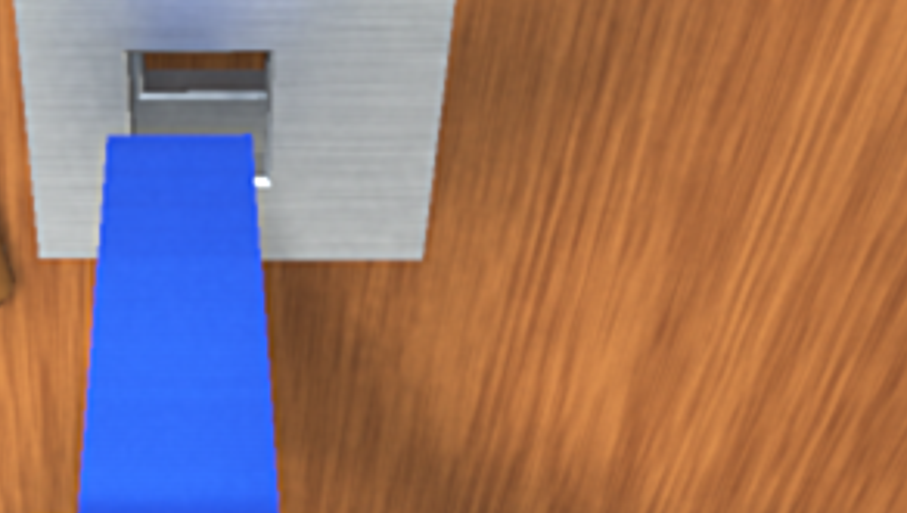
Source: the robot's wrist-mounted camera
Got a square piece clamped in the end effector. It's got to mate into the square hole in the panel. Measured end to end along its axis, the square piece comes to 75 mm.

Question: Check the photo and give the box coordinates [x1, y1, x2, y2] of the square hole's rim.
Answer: [126, 54, 269, 181]
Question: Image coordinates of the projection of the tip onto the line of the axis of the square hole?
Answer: (194, 178)
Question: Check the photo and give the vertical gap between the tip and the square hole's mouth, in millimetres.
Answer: 10.6 mm
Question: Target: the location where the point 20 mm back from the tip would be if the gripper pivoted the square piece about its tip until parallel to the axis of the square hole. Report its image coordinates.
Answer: (169, 328)
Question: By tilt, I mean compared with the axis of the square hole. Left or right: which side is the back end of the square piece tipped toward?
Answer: Right
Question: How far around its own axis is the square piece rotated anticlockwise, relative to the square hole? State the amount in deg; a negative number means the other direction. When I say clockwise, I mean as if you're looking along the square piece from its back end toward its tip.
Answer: -1
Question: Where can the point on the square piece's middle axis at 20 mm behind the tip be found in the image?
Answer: (178, 326)
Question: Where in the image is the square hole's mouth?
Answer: (198, 120)
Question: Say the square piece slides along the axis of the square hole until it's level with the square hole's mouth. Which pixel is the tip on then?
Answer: (183, 140)
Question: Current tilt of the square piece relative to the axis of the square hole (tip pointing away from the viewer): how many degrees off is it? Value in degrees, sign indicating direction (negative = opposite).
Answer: 1
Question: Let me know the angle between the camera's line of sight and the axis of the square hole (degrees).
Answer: 29°
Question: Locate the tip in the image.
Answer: (179, 198)
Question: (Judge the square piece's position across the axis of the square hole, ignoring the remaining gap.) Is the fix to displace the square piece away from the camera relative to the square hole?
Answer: No
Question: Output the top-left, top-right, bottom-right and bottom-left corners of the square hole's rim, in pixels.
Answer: (126, 54), (269, 54), (265, 181), (132, 180)
